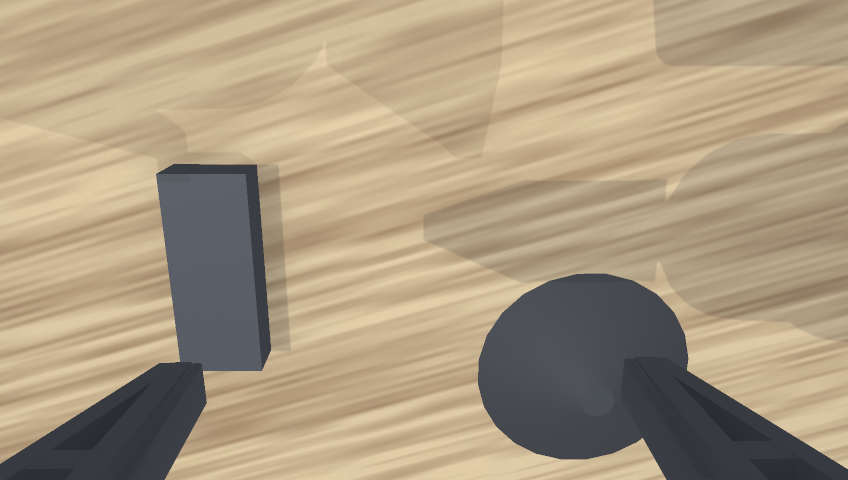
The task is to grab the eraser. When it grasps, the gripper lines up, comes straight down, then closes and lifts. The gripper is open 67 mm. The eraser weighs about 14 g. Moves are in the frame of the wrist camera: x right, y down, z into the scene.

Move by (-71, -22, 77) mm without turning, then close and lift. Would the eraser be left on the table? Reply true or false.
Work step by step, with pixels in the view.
Open fingertips: (46, 244) and (285, 242)
Their height above the table: 5 mm
Way in: clear.
The fingers overlap it by 7 mm from their tips.
Width at the pads: 24 mm
Once gripped, the pads press on it about 10° from head-on.
Weight: about 14 g
Center of mass: (218, 269), 8 mm horizontally from the middle of where it's gripped
The pads can hold that.
Answer: false
